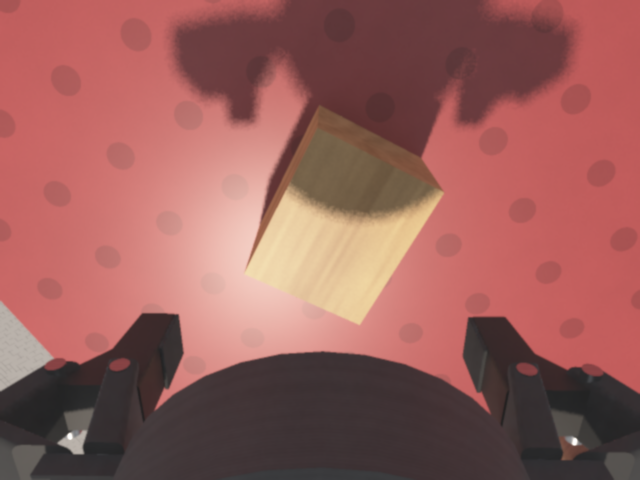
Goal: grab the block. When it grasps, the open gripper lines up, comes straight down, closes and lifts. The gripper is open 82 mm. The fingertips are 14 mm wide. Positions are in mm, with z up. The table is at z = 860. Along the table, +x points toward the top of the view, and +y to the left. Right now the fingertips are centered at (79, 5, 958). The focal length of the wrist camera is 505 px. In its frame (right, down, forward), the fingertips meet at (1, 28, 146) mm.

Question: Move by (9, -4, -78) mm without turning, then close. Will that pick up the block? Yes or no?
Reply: Yes
